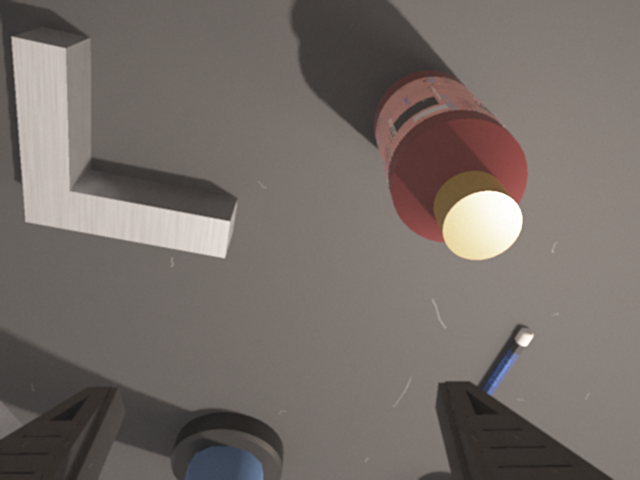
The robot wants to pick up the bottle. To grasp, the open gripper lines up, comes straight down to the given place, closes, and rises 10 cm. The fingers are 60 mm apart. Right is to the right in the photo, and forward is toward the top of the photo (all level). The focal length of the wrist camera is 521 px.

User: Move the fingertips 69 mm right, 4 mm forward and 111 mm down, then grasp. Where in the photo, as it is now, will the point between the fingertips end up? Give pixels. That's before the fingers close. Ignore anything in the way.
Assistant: (484, 162)

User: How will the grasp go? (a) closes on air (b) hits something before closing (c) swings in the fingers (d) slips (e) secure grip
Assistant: d

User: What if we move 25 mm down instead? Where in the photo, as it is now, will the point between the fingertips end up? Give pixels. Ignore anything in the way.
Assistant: (286, 314)

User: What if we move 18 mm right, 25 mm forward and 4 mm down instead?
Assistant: (380, 274)

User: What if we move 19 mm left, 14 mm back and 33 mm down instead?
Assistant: (216, 339)

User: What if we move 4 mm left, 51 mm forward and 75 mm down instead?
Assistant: (277, 44)
